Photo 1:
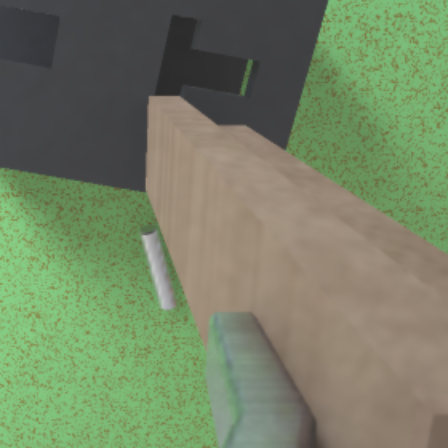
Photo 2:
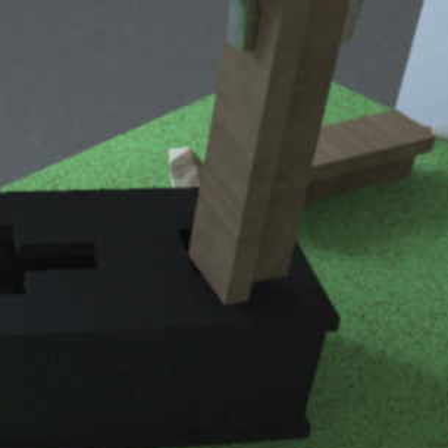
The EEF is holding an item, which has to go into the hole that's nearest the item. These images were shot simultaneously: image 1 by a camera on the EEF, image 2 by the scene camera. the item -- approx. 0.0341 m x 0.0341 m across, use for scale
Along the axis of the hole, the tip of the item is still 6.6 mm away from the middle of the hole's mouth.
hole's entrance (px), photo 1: [208, 71]
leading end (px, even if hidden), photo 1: [195, 143]
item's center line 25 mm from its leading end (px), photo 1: [214, 164]
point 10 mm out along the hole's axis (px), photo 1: [216, 74]
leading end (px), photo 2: [242, 273]
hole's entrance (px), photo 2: [224, 250]
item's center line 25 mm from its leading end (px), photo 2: [253, 224]
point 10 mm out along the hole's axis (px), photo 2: [228, 231]
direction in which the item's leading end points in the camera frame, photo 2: [-0.09, 0.84, 0.54]
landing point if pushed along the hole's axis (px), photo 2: [240, 286]
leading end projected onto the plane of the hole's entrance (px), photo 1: [190, 138]

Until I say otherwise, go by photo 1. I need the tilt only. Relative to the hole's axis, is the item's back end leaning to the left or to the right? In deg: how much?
0 degrees

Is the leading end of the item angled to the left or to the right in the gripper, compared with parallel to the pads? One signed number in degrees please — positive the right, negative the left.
0

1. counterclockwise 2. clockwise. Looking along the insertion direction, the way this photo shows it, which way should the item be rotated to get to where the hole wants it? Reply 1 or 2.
2

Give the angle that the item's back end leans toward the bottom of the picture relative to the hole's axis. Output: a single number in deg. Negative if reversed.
0

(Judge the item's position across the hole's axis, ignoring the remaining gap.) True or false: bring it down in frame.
False
